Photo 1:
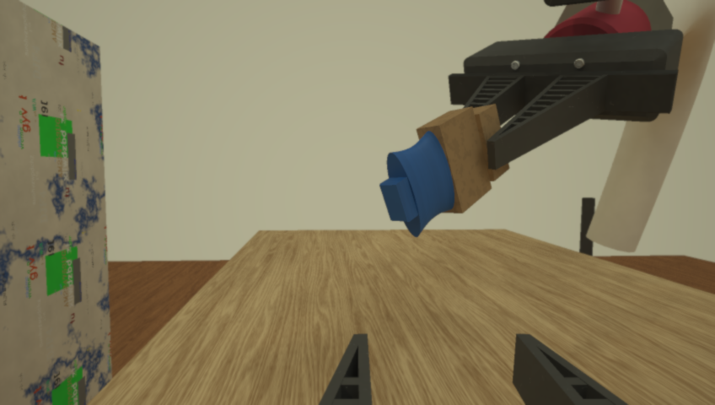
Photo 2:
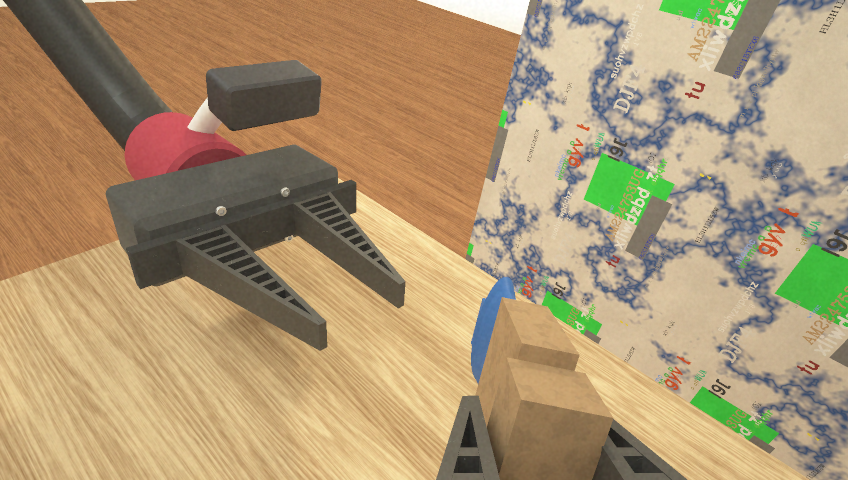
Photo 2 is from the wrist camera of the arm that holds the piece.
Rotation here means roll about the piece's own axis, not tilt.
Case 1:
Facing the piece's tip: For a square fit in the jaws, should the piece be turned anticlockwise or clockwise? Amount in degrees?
clockwise, 12 deg
